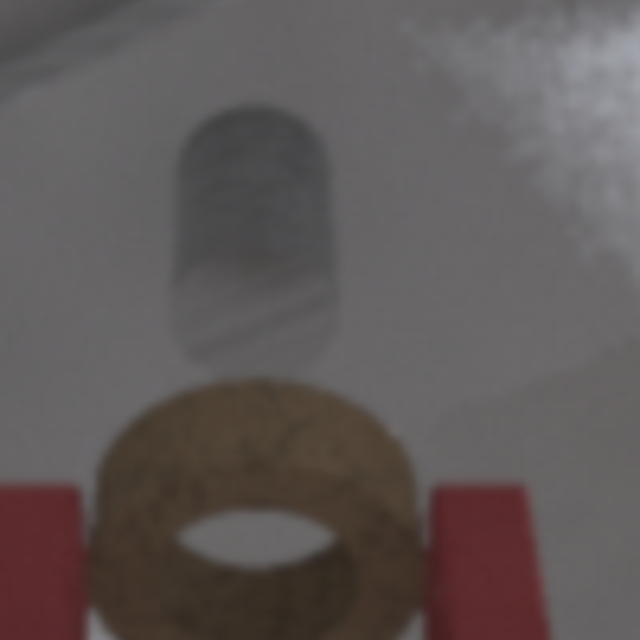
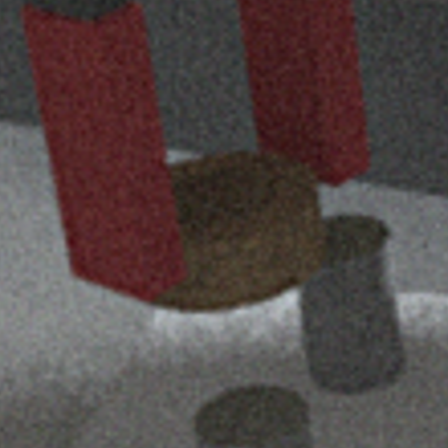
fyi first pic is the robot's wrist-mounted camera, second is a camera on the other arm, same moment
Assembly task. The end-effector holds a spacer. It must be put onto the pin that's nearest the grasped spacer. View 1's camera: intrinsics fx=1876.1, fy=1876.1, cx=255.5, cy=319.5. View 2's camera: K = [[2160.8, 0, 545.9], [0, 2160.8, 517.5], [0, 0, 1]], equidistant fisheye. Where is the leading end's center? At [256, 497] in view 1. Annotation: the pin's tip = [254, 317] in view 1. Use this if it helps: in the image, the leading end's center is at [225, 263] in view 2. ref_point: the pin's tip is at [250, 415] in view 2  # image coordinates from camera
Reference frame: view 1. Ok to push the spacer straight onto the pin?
Yes. It's lined up and straight, so guide it straight on.
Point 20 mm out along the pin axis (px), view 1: [253, 472]
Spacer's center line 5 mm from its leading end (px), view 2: [219, 228]
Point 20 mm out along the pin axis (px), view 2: [228, 283]
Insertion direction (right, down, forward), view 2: [0.07, 0.81, 0.58]
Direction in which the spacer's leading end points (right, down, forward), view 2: [0.07, 0.81, 0.58]
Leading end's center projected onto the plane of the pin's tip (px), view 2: [250, 416]
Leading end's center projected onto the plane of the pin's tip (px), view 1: [256, 316]
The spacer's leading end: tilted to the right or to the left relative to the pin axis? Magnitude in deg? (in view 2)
0°
